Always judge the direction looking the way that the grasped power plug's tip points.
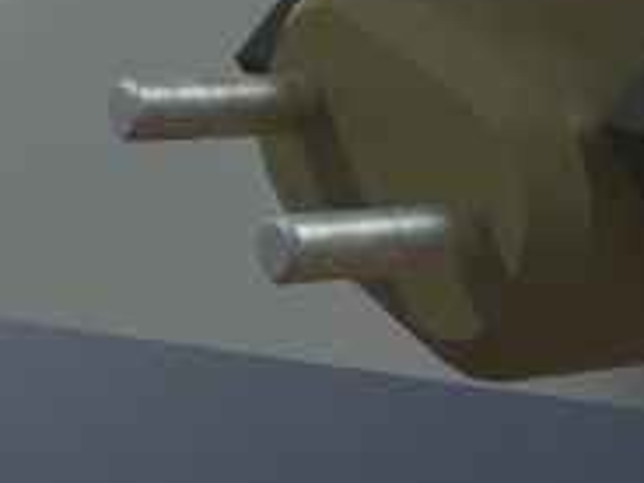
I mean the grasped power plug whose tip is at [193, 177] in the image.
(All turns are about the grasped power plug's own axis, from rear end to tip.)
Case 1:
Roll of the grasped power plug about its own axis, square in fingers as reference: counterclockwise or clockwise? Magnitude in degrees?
counterclockwise, 20 deg
